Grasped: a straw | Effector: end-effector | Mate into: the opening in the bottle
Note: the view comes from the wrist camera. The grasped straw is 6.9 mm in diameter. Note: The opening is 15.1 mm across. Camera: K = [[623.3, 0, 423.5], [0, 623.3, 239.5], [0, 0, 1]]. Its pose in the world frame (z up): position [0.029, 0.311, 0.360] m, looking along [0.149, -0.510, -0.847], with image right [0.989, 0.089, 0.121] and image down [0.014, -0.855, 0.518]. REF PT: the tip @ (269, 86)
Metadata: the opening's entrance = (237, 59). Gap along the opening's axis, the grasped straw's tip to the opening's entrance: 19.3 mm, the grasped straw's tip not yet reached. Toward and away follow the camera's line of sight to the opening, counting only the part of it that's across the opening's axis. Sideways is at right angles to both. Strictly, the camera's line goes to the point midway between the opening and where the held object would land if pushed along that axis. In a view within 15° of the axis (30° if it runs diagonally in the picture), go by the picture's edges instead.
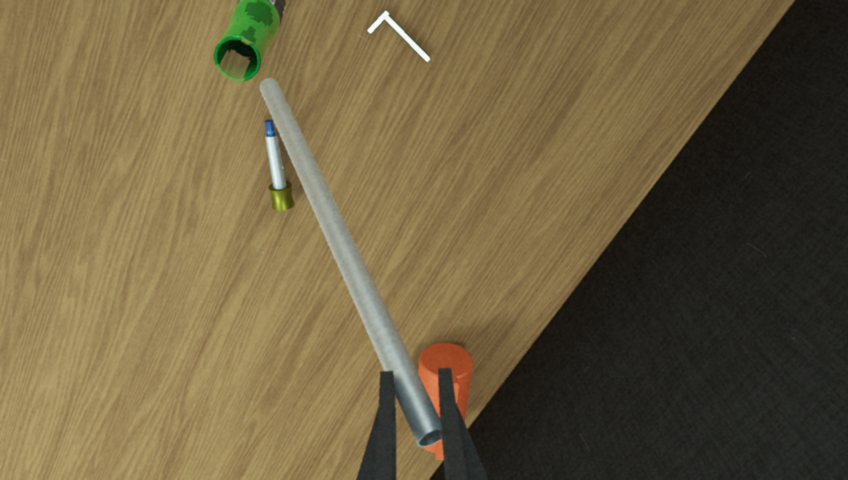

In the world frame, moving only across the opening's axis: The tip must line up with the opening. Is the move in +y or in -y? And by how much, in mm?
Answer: +y, 4 mm
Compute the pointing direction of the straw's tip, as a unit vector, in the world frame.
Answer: [-0.31, 0.22, -0.93]
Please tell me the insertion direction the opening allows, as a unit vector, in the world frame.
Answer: [0.00, 0.00, -1.00]
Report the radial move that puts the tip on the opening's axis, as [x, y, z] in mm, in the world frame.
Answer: [-13.4, 3.8, 0.0]
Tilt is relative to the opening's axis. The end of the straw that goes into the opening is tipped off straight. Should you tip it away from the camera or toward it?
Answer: away
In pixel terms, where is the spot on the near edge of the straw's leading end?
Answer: (272, 78)
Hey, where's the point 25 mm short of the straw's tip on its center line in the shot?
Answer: (286, 124)
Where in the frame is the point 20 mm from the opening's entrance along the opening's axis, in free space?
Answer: (229, 74)
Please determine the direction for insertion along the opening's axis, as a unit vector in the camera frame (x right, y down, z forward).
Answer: [-0.12, -0.52, 0.85]
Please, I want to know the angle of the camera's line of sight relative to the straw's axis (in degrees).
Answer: 33°
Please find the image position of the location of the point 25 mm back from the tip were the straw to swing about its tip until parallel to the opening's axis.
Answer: (262, 110)
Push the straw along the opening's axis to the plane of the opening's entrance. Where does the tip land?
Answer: (273, 71)
